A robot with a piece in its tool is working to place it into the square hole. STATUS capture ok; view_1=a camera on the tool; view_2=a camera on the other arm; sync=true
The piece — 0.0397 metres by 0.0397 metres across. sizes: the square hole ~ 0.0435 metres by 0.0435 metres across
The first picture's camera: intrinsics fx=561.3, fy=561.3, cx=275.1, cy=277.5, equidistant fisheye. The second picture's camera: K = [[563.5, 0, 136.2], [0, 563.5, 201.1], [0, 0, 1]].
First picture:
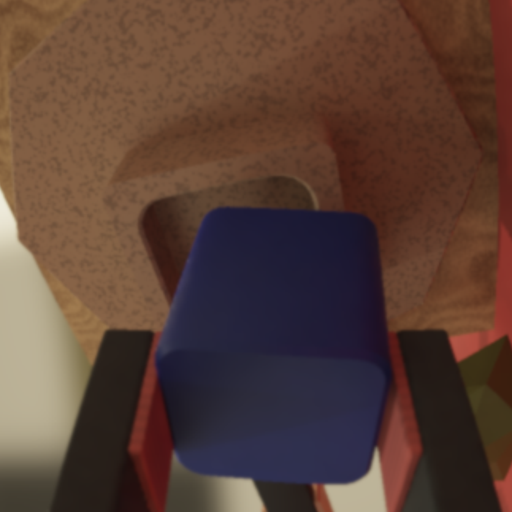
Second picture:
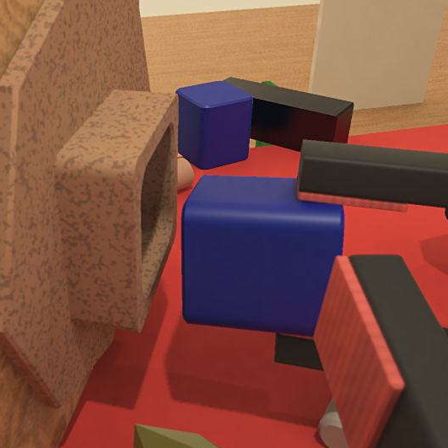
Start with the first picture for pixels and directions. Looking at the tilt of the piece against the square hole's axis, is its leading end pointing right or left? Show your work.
Leading end at [288, 278]
30 mm back along its center line: [277, 371]
If it were straight, that would be at [288, 369]
The difference has a component of 10.8 px left
At about 5.09 px/mm, that's 10.8 / 5.09 = 2.1 mm
Its back end leans asin(2.1 / 30) = 4° that way, so its leading end points right
Answer: right
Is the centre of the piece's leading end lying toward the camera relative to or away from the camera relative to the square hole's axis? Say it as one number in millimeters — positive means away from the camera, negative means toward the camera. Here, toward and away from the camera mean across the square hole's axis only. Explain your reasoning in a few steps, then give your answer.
The first picture: leading end at [288, 278], square hole at [239, 262]
The second picture: leading end at [192, 245], square hole at [159, 207]
Let g be the gap along the axis, d the offset away from the first picture's camera, and s the offset to the right in the first picture
s ≈ 12.4 mm
In the first picture it looks 2.4 mm out along the axis: 0.58 g + 0.81 d - 0.06 s = 2.4
In the second picture it looks 12.1 mm out along the axis: 0.98 g - 0.19 d + 0.05 s = 12.1
Solving: g = 10.9 mm, d = -4.0 mm
Answer: -4.0
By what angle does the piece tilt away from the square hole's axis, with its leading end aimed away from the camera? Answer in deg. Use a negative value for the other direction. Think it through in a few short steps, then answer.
If it were straight, the piece would be seen about 37° from end-on
It's seen about 38° from end-on
Its back end leans 38 - 37 = 1° away from the camera, so its leading end points toward the camera
Answer: -1
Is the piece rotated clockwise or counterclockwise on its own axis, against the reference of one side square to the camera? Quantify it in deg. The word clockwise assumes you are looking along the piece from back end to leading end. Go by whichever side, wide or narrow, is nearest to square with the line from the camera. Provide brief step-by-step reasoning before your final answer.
Across its leading end, its midline runs from [210, 274] to [366, 282]
Square to the camera, that would run from [210, 269] to [365, 287]
So it's rolled about 4° counterclockwise
Answer: 4° counterclockwise
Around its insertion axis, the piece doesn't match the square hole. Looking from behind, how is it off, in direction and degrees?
Clockwise by 12°
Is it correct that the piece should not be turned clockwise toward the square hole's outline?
Yes
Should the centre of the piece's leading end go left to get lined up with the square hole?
yes
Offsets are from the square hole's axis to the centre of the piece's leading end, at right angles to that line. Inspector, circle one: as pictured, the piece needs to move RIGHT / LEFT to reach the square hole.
Left
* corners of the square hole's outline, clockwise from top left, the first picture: [132, 206], [307, 172], [335, 313], [184, 335]
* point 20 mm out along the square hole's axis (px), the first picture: [233, 312]
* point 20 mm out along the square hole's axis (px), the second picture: [223, 215]
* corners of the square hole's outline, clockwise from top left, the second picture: [174, 117], [173, 228], [143, 305], [140, 178]
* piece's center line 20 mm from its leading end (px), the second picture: [256, 249]
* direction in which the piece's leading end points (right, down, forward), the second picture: [-0.96, -0.05, 0.27]
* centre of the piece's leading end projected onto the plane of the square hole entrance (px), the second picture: [160, 241]
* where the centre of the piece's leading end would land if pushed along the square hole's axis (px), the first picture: [288, 252]
